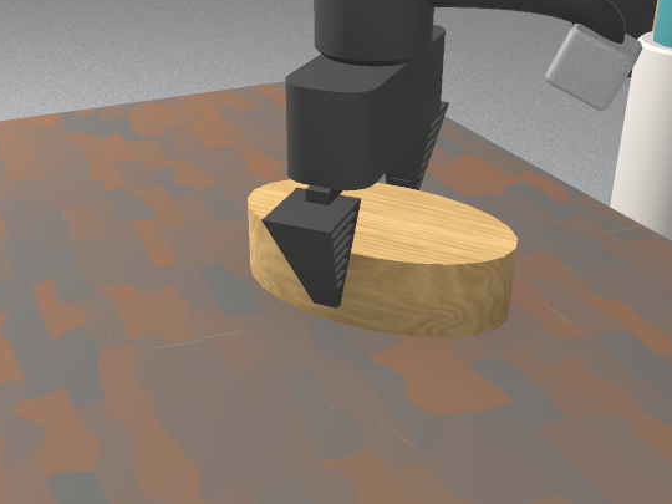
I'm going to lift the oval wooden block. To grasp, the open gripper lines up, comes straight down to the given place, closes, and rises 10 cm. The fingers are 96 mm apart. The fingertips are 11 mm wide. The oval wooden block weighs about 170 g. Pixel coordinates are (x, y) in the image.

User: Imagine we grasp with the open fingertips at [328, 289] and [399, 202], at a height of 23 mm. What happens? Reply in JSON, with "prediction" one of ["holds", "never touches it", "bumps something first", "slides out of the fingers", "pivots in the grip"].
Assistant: {"prediction": "holds"}
